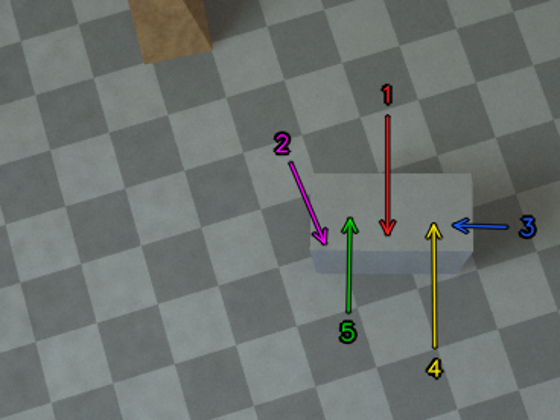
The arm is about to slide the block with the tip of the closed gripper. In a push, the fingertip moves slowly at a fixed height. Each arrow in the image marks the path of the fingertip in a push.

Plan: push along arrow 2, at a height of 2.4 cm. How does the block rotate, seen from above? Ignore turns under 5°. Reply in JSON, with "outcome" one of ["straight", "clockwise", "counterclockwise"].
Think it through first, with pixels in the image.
The push goes from (290, 163) to (324, 242).
In the image, it goes mostly down.
The center of mass is at (388, 227).
The push's line passes left of the center of mass.
Pushing down, left of the center of mass, turns it counterclockwise.
Answer: {"outcome": "counterclockwise"}
